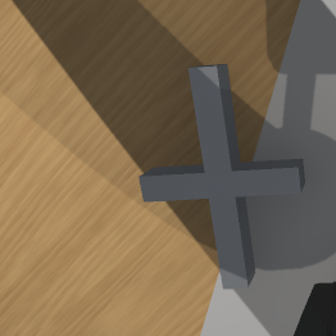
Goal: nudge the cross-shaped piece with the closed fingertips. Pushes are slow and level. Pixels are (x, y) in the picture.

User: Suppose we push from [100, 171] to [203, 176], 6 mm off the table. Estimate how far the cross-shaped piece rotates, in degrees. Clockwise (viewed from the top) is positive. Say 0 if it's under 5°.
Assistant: 0

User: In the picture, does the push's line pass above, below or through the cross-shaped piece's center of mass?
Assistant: Through it

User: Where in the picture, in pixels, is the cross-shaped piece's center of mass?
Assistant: [225, 179]

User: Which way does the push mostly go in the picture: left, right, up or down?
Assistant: right
